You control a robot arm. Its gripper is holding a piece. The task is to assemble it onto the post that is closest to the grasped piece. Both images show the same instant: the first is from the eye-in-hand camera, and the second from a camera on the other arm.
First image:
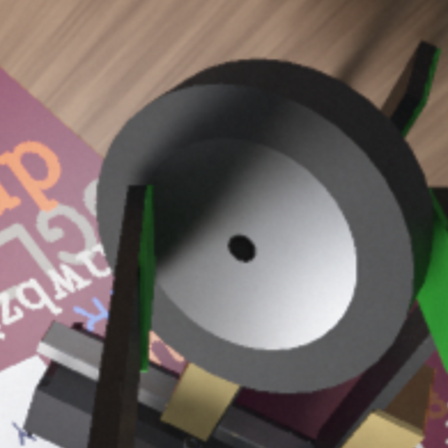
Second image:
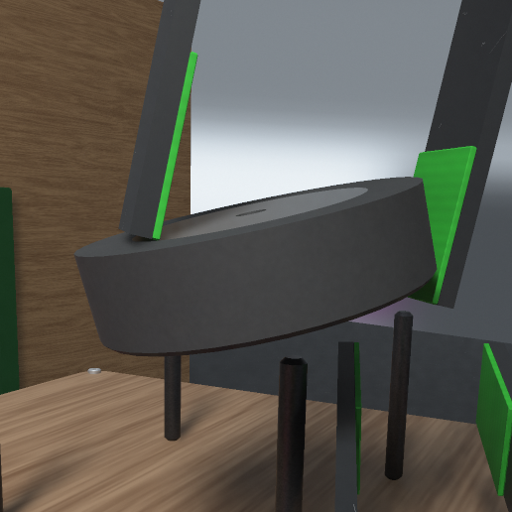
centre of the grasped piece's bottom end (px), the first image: (276, 211)
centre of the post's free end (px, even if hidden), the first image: (306, 189)
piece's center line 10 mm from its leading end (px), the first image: (253, 236)
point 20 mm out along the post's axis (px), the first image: (294, 241)
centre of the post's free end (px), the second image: (293, 356)
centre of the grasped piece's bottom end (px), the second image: (271, 300)
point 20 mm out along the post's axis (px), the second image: (298, 237)
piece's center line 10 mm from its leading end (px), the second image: (257, 240)
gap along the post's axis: 10 mm
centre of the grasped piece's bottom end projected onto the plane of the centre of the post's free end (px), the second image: (269, 357)
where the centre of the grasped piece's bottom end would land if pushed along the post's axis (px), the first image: (282, 187)
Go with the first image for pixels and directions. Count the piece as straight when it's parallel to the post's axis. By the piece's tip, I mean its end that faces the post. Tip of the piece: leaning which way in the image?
Right
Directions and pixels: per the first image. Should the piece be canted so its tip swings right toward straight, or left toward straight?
Left
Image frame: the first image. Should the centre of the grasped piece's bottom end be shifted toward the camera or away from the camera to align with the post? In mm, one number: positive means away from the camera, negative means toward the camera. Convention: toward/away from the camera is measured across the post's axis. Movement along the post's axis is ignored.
-1
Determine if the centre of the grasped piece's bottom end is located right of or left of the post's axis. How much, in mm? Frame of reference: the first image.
left, 4 mm
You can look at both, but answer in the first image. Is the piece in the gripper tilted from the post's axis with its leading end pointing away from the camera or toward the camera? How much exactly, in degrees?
toward, 3 degrees
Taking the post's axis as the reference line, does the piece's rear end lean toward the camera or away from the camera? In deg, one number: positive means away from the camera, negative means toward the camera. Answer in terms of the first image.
3
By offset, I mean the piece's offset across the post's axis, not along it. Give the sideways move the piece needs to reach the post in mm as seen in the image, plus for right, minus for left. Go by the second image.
+4 mm
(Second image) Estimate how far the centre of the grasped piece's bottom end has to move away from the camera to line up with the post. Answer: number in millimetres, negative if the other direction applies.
1
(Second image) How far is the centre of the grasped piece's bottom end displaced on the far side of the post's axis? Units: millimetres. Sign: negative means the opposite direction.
-1
